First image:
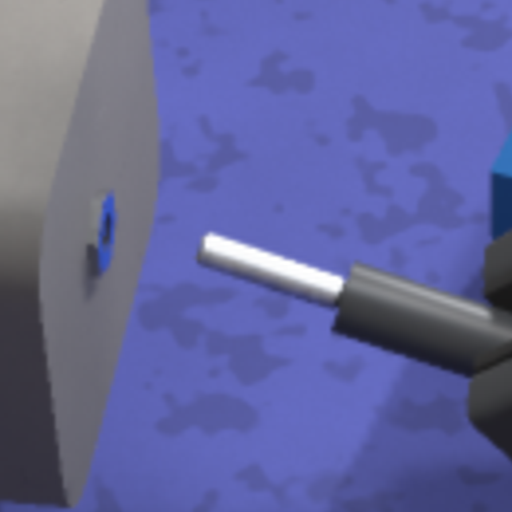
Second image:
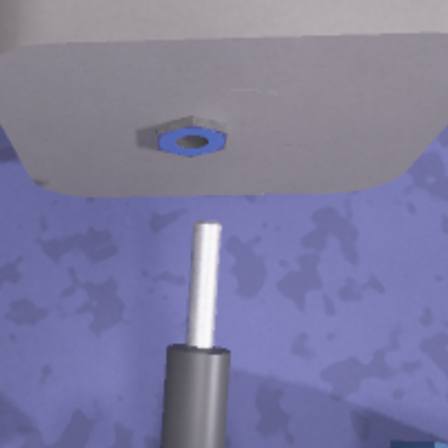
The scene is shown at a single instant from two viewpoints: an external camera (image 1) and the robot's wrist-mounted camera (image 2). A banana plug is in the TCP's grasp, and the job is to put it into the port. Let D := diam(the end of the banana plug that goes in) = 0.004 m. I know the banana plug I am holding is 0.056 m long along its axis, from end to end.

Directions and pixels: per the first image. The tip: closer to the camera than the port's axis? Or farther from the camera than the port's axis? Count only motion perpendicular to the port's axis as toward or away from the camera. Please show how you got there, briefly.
The first image: tip at (198, 247), port at (107, 232)
The second image: tip at (207, 220), port at (191, 142)
Let g be the gap along the axis, d the offset away from the first image's camera, and s the offset downward in the first image
s ≈ 0.9 mm
In the first image it looks 11.0 mm out along the axis: 0.98 g + 0.19 d = 11.0
In the second image it looks 2.0 mm across the axis (right is positive): 0.66 d - 0.75 s = 2.0
Solving: g = 10.4 mm, d = 4.1 mm
Final answer: Farther
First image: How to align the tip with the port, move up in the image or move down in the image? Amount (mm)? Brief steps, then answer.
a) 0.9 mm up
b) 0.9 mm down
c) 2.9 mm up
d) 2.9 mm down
Tip at (198, 247), port at (107, 232)
Gap along the axis ≈ 10.4 mm
Pushed straight in, it lands at (112, 240)
Its miss has a component of 7.5 px down in the image
Scale that way ≈ 8.42 px/mm
Offset = 7.5 / 8.42 = 0.9 mm
Final answer: a
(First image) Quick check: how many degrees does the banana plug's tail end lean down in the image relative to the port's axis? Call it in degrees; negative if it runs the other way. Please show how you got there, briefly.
Tip at (198, 247)
30 mm back along its center line: (437, 328)
If it were straight, that would be at (448, 269)
The difference has a component of 60.0 px down in the image
At about 8.44 px/mm, that's 60.0 / 8.44 = 7.1 mm
Its tail end leans asin(7.1 / 30) = 14° that way, so its tip points up in the image
Final answer: 14
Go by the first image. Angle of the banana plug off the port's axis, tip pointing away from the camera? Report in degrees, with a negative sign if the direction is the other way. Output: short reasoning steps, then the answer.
If it were straight, the banana plug would be seen about 80° from end-on
It's seen about 88° from end-on
Its tail end leans 88 - 80 = 8° farther from the camera, so its tip points closer to the camera
Final answer: -8
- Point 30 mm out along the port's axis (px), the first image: (357, 253)
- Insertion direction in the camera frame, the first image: [-0.99, -0.08, 0.12]
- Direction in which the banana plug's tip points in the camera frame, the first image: [-0.95, -0.32, -0.01]
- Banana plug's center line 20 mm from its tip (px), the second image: (197, 363)
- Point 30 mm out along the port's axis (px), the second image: (196, 358)
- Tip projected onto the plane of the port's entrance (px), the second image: (205, 151)
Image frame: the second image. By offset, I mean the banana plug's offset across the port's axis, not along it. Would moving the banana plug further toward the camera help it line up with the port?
Yes
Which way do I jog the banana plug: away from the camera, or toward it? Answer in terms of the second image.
toward
